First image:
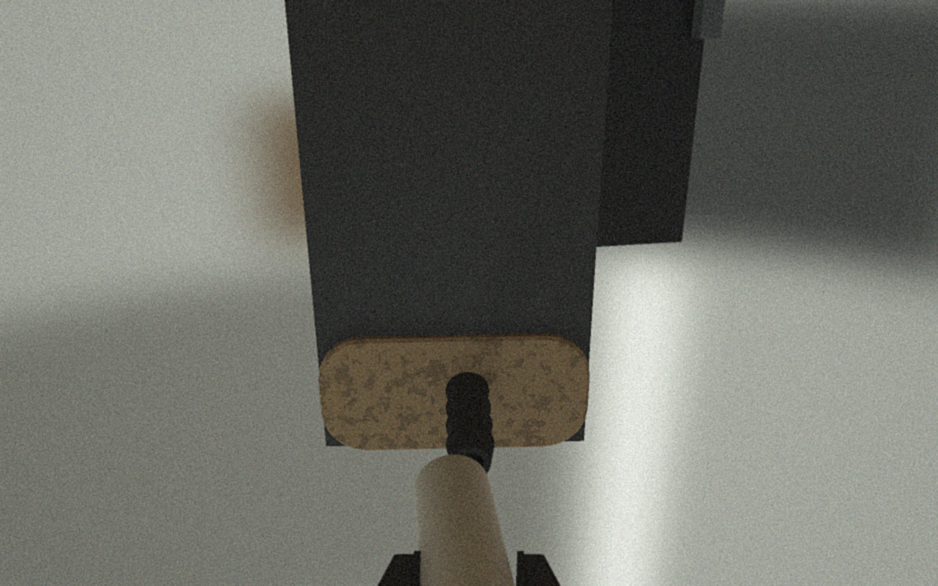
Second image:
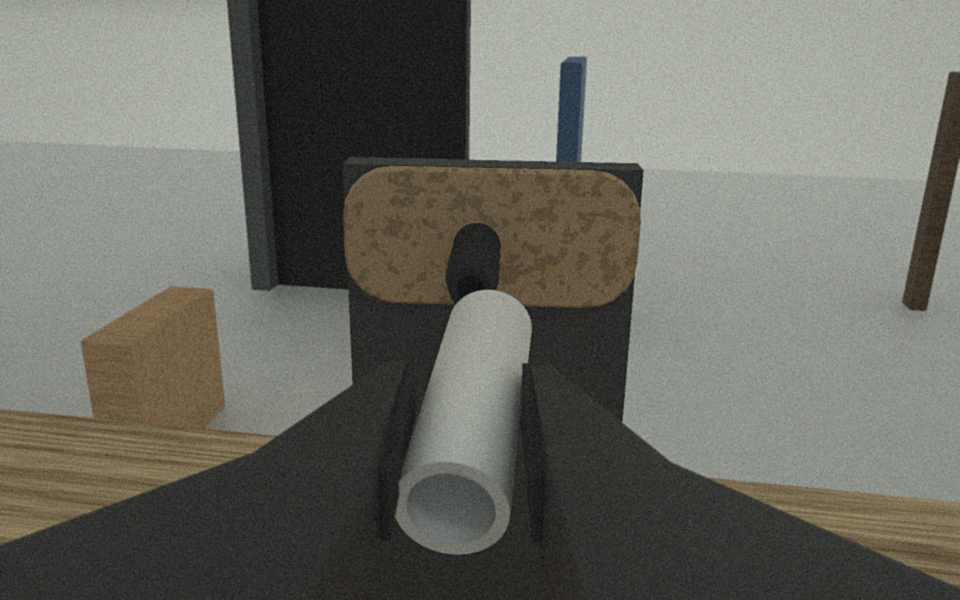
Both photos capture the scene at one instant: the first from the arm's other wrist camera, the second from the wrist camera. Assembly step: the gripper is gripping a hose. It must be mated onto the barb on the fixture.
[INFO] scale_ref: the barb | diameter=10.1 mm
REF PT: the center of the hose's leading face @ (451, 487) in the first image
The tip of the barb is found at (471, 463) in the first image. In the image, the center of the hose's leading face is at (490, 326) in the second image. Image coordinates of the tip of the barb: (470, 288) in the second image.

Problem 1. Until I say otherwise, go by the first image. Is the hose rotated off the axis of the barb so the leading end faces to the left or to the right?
left

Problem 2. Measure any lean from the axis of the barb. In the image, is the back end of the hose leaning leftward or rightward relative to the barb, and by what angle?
Rightward, 4°

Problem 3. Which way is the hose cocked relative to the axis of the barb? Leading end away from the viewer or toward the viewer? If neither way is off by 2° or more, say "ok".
away

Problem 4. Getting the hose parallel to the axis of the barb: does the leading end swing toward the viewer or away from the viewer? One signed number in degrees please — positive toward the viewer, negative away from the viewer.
7

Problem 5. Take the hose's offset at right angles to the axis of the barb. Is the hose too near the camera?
Yes

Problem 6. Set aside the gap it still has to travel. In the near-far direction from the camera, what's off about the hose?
It's too near the camera.

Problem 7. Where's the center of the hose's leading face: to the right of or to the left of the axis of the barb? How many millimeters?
3.8 mm left

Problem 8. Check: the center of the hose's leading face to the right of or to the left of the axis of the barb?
left
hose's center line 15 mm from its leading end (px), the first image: (459, 534)
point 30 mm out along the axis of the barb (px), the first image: (476, 574)
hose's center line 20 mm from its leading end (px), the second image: (476, 392)
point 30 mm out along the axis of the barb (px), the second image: (460, 356)
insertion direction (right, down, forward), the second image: [0.04, -0.34, 0.94]
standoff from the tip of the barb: 11.0 mm
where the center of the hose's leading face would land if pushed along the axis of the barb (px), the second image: (491, 304)
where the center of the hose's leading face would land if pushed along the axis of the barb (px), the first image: (451, 452)
